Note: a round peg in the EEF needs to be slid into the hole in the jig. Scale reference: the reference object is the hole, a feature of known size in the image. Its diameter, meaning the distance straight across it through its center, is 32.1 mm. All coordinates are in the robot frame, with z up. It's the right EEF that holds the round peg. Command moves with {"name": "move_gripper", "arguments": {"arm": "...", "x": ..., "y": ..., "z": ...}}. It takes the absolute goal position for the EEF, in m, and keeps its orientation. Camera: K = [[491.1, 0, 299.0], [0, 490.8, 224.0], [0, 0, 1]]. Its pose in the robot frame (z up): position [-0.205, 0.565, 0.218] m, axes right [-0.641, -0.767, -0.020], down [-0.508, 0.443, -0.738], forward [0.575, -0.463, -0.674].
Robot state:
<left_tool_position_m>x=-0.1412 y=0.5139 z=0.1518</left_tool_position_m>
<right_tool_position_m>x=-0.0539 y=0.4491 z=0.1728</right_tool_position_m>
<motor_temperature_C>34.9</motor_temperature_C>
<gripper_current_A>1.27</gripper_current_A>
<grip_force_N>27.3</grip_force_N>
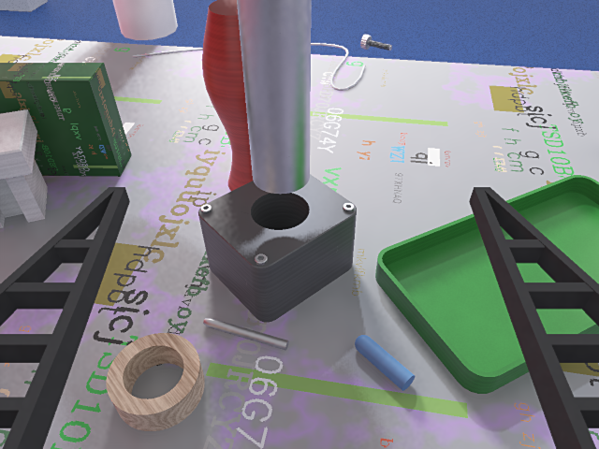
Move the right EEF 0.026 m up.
{"name": "move_gripper", "arguments": {"arm": "right", "x": -0.0539, "y": 0.4491, "z": 0.1988}}

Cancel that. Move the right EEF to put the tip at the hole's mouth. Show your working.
Now at x=-0.0539 y=0.4491 z=0.1728
Move by x=0.0045 y=-0.0013 z=-0.0261
x: -0.0539 + 0.0045 = -0.0494
y: 0.4491 - 0.0013 = 0.4478
z: 0.1728 - 0.0261 = 0.1467
=> {"name": "move_gripper", "arguments": {"arm": "right", "x": -0.0494, "y": 0.4478, "z": 0.1467}}

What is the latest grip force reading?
27.3 N
